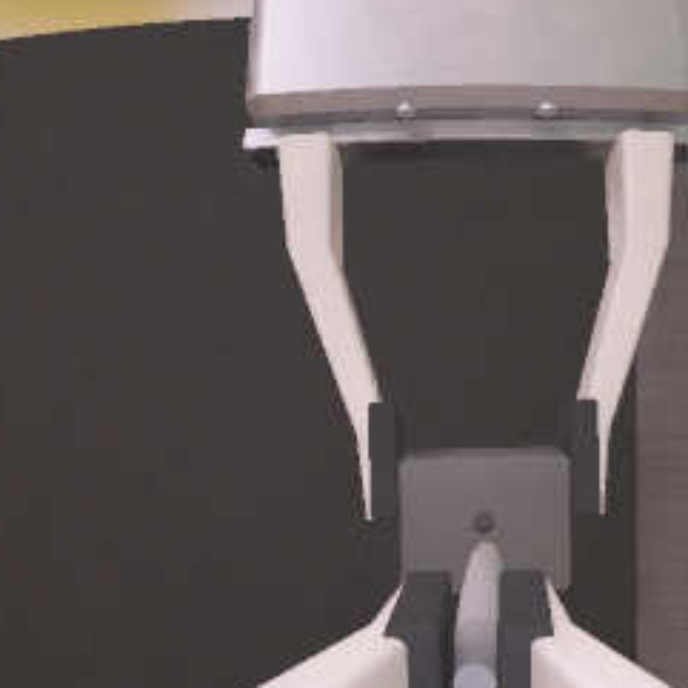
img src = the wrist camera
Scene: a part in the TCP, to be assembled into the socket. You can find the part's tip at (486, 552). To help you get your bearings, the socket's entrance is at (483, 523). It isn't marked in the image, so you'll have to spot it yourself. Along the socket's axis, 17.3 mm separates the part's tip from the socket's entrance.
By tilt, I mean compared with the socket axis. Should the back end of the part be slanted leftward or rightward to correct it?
It should be slanted rightward.
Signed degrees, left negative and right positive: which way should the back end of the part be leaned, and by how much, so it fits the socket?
+4°
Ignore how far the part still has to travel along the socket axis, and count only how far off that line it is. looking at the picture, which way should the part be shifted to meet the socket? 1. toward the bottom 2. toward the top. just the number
2
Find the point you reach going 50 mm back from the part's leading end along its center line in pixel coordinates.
(479, 624)
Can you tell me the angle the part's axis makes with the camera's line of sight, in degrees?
13°
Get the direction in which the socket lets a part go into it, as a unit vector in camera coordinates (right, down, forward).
[-0.04, -0.21, 0.98]
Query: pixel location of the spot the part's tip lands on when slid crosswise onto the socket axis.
(486, 539)
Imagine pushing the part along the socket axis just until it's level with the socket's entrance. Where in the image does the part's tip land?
(483, 535)
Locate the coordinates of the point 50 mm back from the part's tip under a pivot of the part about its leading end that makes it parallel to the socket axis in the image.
(499, 625)
